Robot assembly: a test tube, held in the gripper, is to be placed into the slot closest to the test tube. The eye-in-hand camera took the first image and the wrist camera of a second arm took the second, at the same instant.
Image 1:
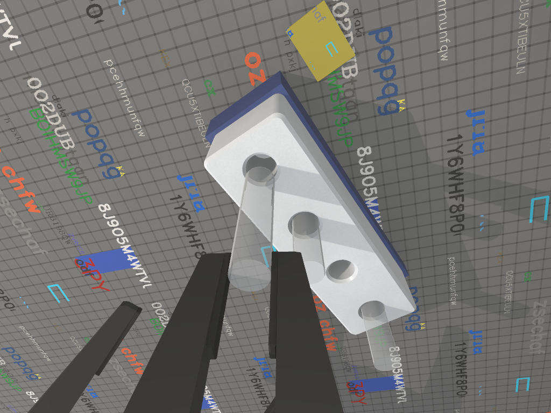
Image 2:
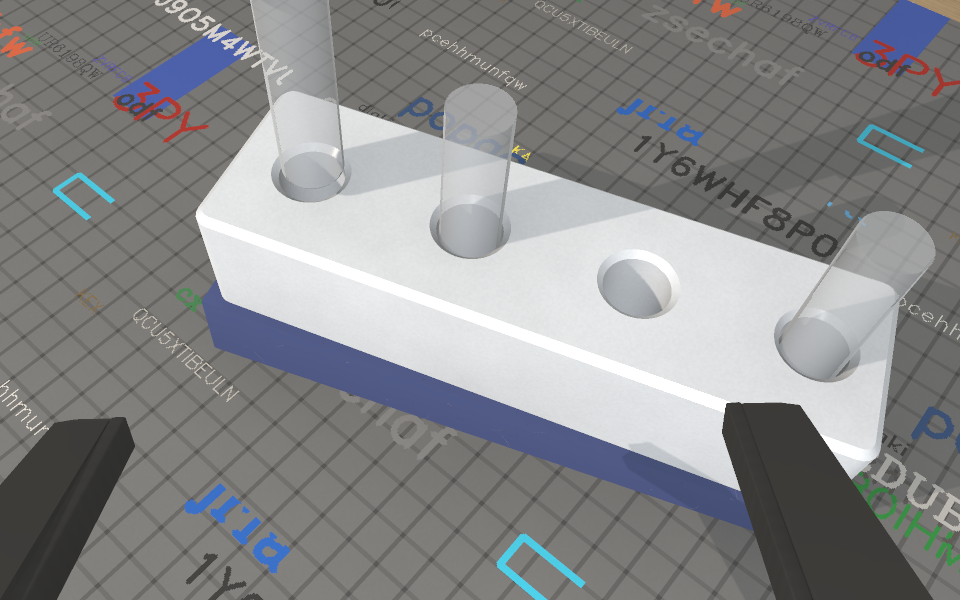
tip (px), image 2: [313, 167]
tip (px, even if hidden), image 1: [260, 179]
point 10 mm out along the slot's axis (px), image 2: [307, 141]
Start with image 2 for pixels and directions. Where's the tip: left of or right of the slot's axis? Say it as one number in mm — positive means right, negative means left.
0.6
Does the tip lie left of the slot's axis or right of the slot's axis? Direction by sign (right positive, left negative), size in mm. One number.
0.6
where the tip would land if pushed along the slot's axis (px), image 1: [260, 174]
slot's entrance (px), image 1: [261, 170]
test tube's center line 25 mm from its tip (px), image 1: [256, 207]
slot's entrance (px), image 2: [311, 171]
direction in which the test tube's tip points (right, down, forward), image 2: [-0.06, 0.54, 0.84]
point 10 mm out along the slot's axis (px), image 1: [260, 179]
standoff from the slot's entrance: 4.3 mm
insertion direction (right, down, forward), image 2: [-0.06, 0.54, 0.84]
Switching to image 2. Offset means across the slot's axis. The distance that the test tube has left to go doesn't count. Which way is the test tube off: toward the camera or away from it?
Toward the camera, 2.6 mm.
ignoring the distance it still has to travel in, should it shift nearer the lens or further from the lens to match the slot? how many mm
further from the lens, 2.6 mm
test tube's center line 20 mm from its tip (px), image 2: [304, 102]
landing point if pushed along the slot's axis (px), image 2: [315, 180]
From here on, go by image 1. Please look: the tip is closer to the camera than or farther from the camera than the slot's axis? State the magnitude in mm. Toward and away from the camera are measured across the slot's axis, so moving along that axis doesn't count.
2.7 mm farther
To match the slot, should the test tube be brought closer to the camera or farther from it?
Closer
